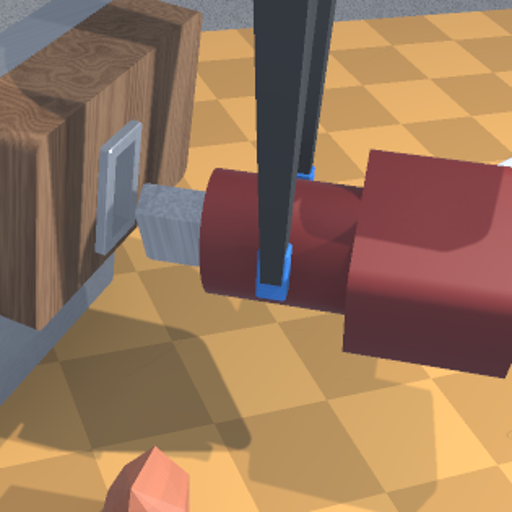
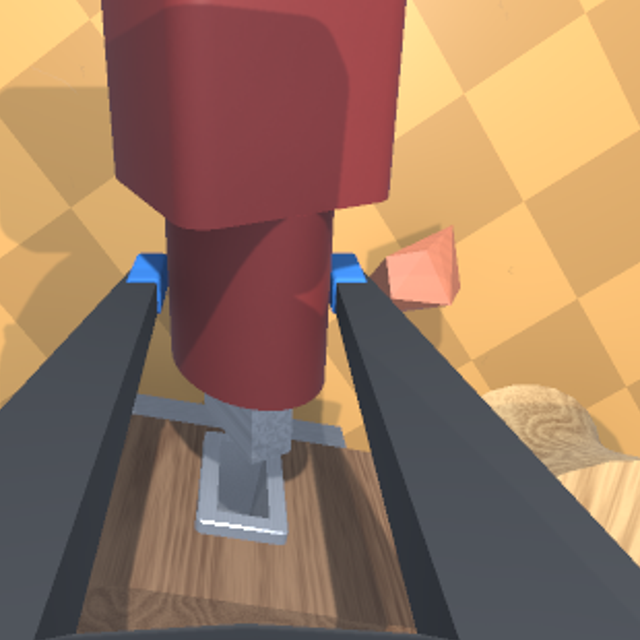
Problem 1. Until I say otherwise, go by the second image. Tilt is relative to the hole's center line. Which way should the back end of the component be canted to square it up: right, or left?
It should be canted right.
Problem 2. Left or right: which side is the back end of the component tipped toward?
Left
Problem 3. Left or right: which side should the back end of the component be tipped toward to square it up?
Right
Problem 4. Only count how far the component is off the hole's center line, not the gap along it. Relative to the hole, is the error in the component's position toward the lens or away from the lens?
Away from the lens
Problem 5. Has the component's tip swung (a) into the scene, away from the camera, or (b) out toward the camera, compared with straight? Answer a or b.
a
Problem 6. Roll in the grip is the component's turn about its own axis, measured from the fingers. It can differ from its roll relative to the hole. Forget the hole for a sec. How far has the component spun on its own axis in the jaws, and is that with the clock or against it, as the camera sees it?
26.9 degrees against the clock
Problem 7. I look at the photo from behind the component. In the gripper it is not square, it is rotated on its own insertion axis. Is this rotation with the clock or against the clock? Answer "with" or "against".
against
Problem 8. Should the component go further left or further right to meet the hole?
right
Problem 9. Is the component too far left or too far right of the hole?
left
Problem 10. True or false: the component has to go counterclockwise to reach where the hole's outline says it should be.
False.
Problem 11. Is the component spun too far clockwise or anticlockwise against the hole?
anticlockwise
